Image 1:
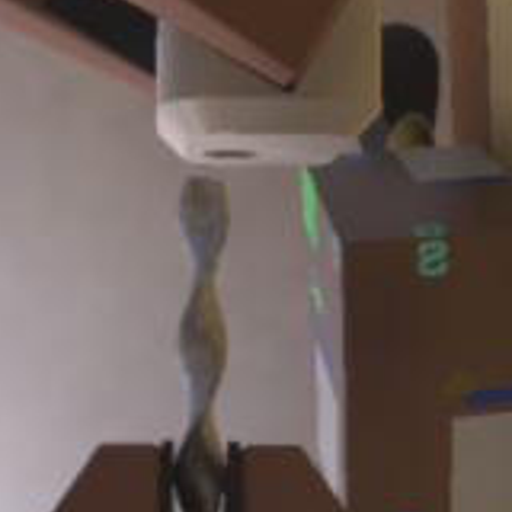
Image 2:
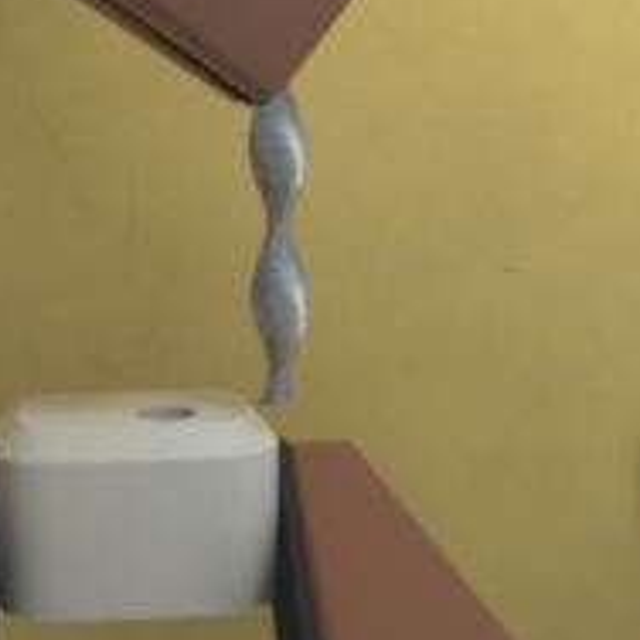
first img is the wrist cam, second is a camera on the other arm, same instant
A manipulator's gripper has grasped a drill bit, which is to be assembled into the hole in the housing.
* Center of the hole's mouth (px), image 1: (231, 154)
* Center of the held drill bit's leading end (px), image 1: (204, 179)
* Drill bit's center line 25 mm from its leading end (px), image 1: (200, 444)
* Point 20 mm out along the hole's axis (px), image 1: (228, 384)
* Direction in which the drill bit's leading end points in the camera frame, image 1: [0.02, -0.99, 0.13]
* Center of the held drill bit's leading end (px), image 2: (280, 400)
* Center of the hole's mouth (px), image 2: (165, 413)
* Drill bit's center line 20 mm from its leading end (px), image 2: (278, 160)
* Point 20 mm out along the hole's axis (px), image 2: (161, 175)
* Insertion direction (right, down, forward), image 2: [0.02, 1.00, 0.02]
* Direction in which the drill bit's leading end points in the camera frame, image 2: [0.02, 1.00, 0.02]
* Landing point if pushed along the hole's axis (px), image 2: (280, 413)
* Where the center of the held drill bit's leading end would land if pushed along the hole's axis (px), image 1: (204, 167)

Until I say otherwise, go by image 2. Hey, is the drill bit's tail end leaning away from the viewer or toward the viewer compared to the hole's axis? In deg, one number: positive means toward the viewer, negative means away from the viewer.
0

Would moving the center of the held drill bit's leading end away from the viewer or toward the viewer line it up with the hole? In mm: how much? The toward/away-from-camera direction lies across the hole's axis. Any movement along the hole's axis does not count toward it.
Away, 0.9 mm

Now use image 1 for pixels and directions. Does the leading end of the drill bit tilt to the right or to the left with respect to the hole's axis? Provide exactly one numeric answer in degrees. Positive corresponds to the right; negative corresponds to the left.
0

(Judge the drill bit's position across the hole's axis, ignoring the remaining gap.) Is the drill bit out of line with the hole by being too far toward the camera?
No

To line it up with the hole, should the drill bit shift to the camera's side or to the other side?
the camera's side
